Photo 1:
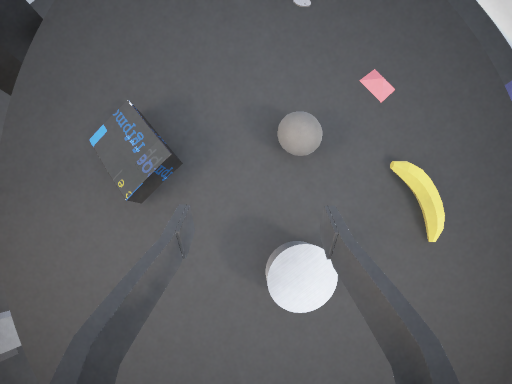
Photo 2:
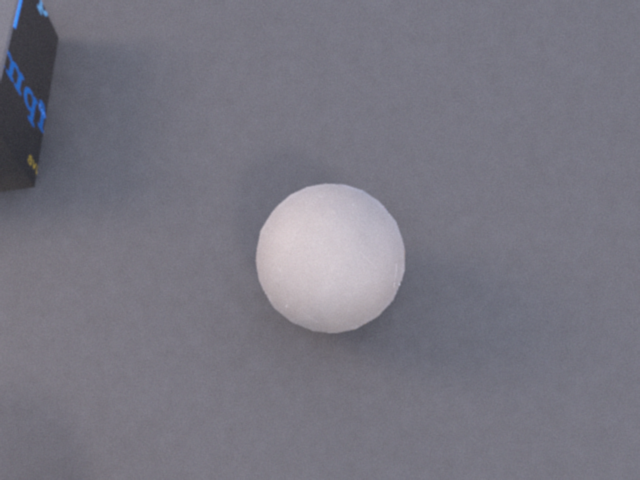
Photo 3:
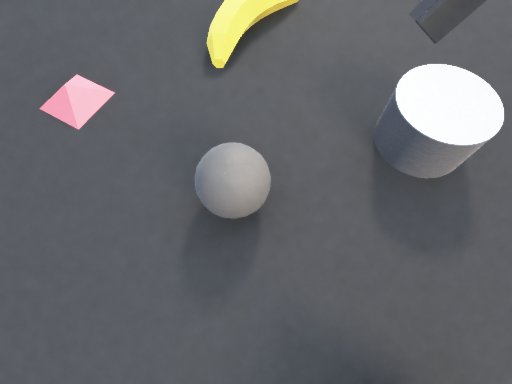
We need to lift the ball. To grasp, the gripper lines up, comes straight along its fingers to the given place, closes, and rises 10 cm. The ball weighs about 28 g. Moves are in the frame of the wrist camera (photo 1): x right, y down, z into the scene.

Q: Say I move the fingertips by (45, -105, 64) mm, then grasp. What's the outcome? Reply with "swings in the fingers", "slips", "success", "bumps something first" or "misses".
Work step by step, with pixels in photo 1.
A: Open fingertips: (264, 93) and (343, 98)
Their height above the table: 51 mm
Way in: clear.
Between the pads: nothing. They close 8 mm to the side of it.
Answer: misses

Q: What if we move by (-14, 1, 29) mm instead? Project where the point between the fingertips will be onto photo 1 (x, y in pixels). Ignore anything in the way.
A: (236, 215)

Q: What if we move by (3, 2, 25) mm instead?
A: (261, 217)
